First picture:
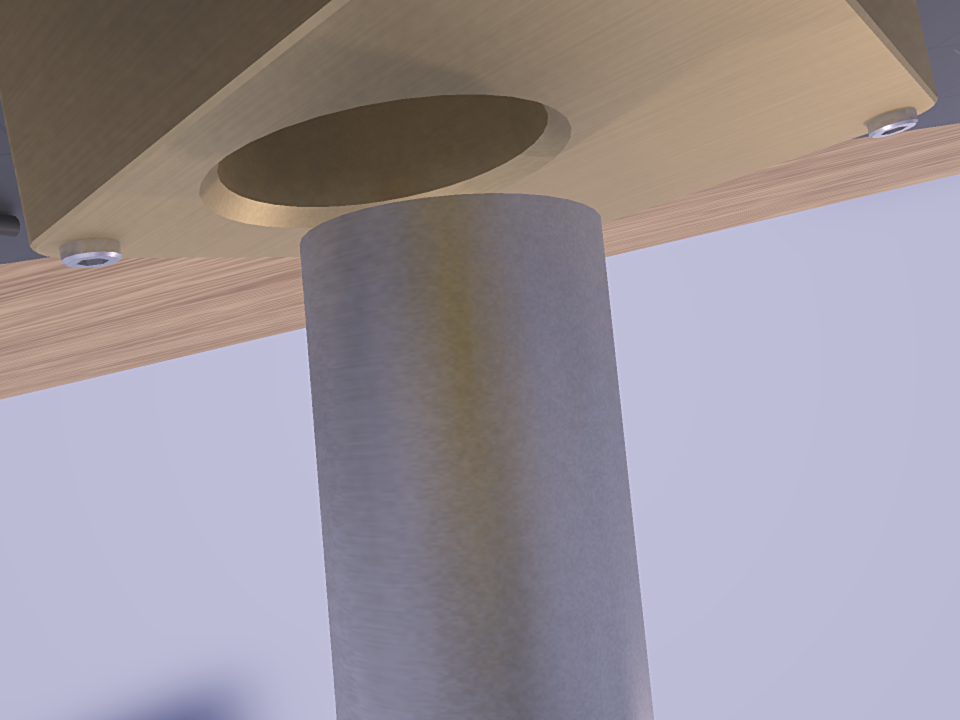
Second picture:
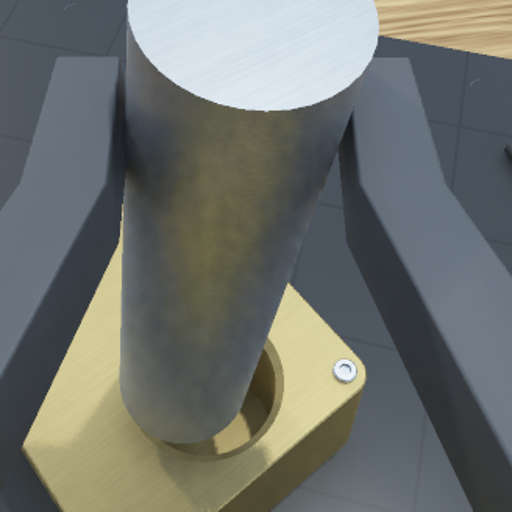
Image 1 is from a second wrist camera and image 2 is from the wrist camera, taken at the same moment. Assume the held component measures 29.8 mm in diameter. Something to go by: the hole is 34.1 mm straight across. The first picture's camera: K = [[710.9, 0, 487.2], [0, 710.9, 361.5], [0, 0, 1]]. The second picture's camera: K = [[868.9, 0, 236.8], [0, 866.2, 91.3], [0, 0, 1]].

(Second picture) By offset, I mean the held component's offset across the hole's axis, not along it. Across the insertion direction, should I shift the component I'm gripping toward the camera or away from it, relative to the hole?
I should shift it away from the camera.
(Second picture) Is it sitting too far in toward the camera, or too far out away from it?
Too far in toward the camera
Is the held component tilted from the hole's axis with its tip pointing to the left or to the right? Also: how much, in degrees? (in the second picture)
6° left
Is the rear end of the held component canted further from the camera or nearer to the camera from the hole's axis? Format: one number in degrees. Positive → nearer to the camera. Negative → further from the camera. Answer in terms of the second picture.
4
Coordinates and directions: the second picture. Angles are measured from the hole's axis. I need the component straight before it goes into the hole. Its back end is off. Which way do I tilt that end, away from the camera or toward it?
Away from the camera.
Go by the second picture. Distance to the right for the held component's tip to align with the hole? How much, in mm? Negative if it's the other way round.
5.1
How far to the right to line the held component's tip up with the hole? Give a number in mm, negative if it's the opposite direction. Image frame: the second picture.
5.1
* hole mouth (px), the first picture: (392, 175)
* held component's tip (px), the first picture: (452, 239)
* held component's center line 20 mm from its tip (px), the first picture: (470, 438)
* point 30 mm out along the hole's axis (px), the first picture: (450, 456)
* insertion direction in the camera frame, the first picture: [-0.21, -0.98, 0.02]
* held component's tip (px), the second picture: (183, 377)
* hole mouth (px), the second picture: (205, 380)
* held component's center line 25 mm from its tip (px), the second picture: (191, 337)
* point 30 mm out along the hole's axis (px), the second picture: (202, 326)
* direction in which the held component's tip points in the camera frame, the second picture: [-0.11, 0.60, 0.79]
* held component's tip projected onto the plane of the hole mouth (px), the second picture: (185, 391)
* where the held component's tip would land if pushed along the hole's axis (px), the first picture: (435, 157)
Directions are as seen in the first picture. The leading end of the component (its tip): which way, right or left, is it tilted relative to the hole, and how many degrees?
Right, 7°
